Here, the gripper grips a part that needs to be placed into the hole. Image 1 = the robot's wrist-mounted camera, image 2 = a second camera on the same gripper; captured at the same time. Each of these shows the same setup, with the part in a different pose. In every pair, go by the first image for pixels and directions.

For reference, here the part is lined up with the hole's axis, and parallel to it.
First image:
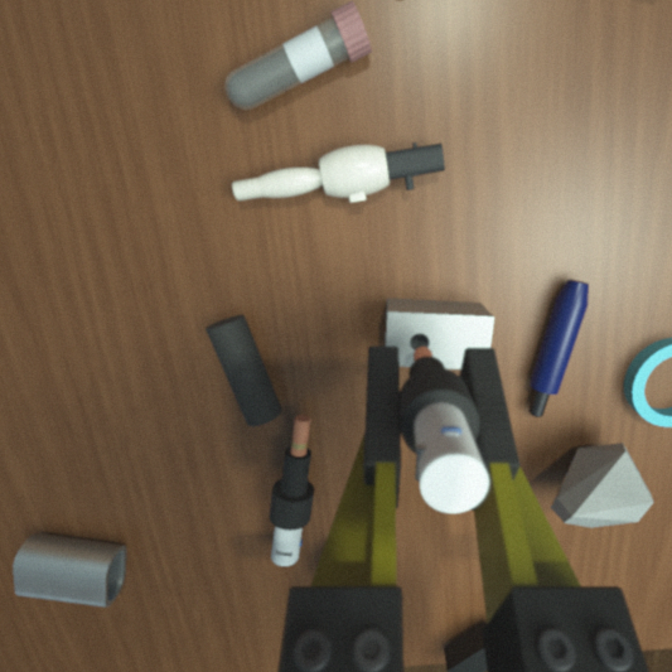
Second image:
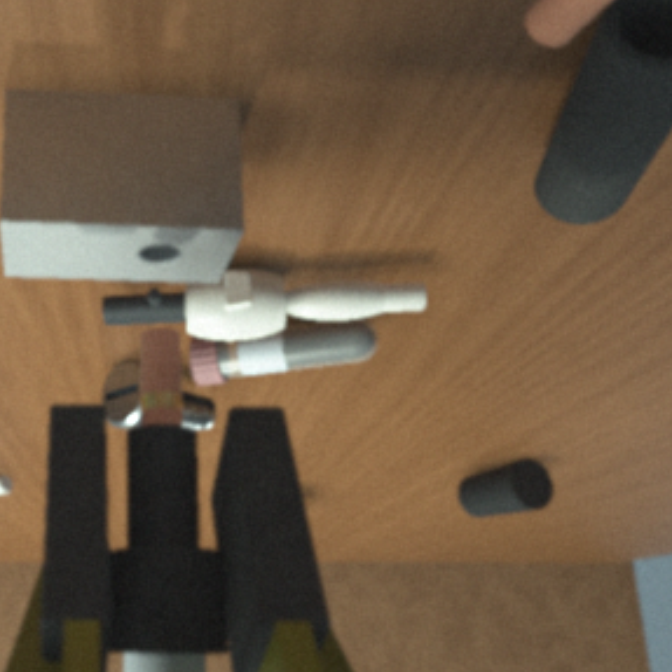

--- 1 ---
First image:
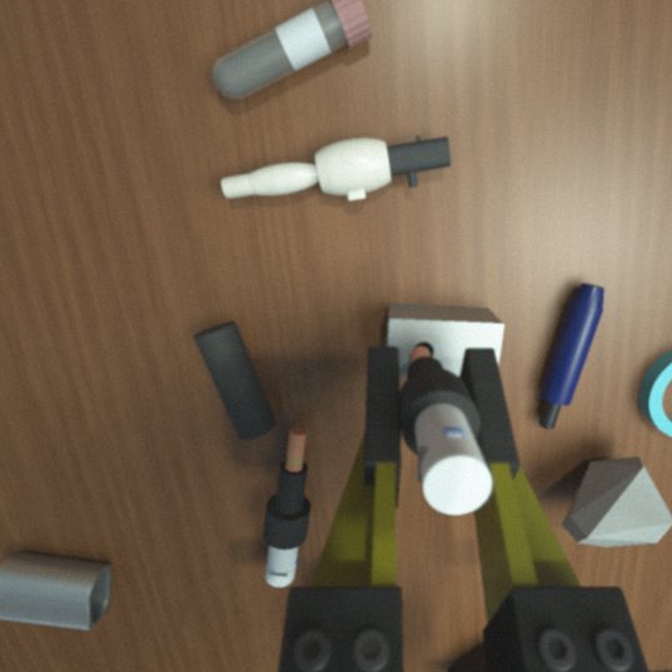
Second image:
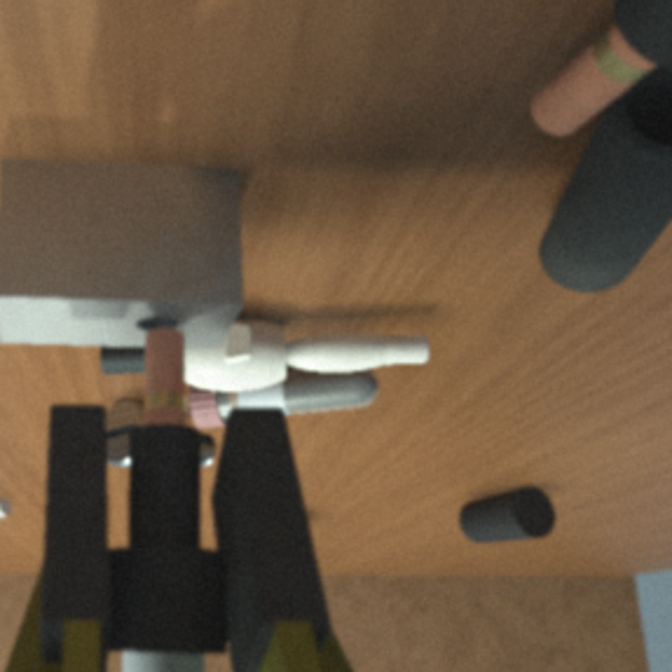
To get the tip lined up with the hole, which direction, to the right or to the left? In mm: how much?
1.2 mm right
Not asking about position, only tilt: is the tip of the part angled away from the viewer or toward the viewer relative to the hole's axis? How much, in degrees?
1° toward
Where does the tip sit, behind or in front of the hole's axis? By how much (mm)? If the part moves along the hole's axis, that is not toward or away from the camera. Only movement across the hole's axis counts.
0.2 mm behind
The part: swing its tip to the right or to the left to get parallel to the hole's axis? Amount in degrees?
1° right
